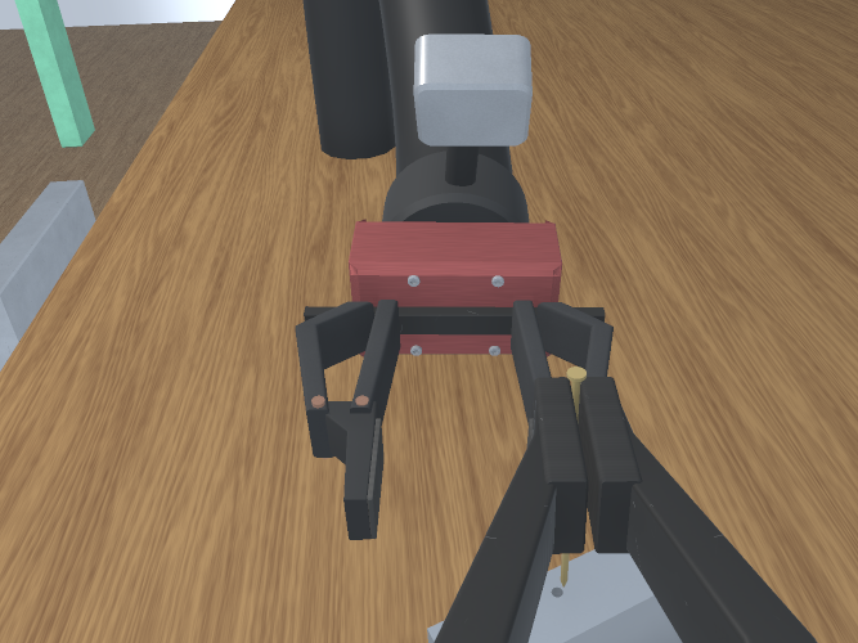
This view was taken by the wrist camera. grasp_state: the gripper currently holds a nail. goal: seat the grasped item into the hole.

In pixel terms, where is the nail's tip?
[563, 587]
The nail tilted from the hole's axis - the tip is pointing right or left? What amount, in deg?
0.0°
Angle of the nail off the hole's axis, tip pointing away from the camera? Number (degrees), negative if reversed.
0.0
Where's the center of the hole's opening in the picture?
[557, 592]
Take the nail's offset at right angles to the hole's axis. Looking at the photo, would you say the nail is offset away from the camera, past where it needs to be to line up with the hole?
Yes
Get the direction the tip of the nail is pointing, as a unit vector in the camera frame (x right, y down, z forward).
[0.01, 0.84, 0.54]
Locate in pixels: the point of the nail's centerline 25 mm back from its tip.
[567, 527]
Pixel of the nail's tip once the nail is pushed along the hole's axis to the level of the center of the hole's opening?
[563, 589]
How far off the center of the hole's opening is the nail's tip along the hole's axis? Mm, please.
1.0 mm
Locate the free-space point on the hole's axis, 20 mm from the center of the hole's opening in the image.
[559, 545]
